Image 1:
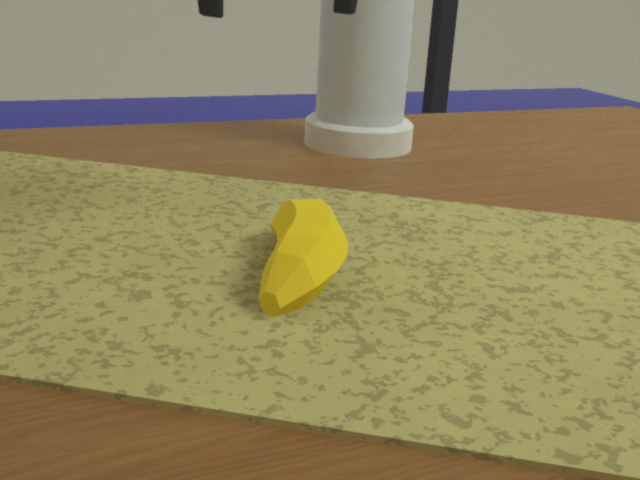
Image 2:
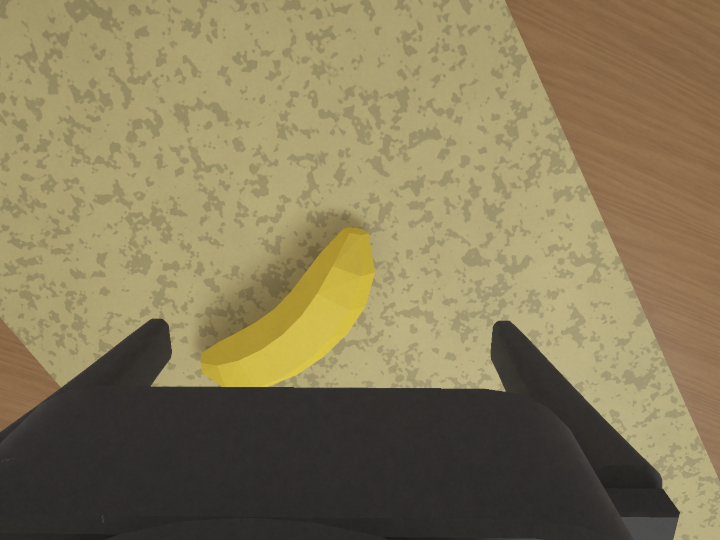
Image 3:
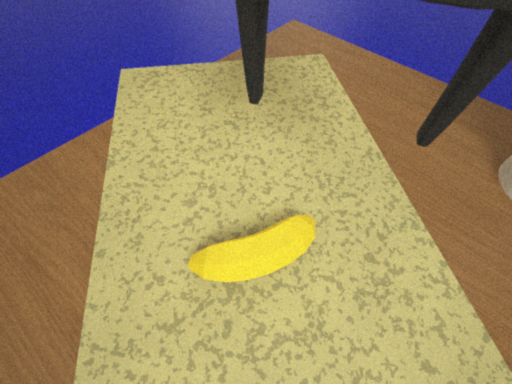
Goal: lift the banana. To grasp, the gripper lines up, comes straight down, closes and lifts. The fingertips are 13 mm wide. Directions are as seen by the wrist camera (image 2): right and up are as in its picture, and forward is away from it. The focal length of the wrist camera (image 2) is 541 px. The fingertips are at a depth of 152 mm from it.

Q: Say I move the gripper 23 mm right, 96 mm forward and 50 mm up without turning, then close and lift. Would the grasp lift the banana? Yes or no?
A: No

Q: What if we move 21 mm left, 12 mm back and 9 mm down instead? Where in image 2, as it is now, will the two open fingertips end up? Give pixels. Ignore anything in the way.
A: (75, 378) and (422, 380)

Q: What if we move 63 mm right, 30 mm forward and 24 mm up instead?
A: (389, 256) and (657, 257)

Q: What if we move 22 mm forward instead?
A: (194, 330) and (474, 331)

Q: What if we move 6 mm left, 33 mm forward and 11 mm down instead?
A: (186, 358) and (450, 359)
